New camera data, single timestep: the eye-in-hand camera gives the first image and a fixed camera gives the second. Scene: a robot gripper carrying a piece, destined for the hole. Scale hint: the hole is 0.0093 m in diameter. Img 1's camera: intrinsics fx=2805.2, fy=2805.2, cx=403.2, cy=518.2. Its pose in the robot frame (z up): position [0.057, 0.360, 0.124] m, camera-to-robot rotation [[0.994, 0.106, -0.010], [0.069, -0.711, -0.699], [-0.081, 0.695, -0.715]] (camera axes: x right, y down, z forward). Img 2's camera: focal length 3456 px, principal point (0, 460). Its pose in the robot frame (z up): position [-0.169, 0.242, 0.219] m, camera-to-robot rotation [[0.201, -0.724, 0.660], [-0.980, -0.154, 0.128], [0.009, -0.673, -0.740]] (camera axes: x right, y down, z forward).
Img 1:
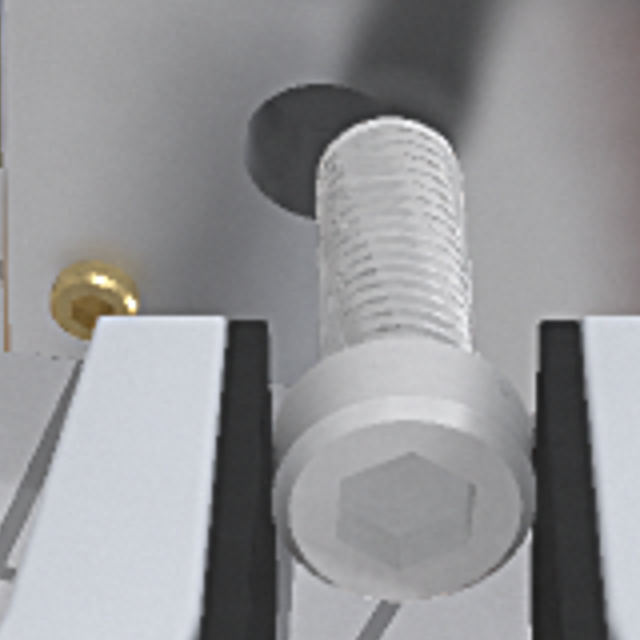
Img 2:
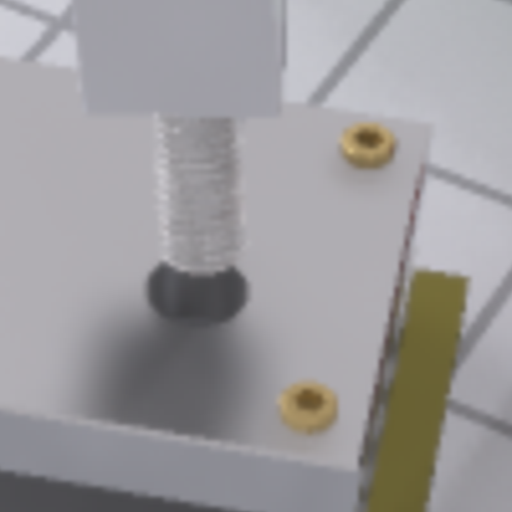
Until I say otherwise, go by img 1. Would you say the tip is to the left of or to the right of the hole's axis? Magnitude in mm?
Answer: 4 mm right
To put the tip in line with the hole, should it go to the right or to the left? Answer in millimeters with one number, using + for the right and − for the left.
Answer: -4
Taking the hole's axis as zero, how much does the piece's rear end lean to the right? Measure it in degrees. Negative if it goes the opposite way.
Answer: 6
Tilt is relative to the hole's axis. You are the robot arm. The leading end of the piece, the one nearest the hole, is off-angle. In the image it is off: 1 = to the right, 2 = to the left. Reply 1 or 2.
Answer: 2
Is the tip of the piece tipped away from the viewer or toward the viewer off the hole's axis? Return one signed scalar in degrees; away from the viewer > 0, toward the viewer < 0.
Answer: 5
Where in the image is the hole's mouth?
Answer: (326, 154)
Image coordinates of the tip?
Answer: (388, 176)
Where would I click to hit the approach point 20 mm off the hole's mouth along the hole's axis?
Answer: (285, 397)
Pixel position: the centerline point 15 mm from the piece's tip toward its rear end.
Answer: (396, 339)
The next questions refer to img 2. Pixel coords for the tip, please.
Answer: (203, 249)
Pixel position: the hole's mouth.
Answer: (197, 290)
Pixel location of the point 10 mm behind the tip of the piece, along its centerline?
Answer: (201, 158)
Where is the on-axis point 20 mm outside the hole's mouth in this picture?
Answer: (209, 123)
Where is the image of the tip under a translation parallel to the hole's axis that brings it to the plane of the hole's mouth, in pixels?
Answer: (202, 262)
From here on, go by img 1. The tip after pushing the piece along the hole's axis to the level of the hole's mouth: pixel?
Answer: (391, 158)
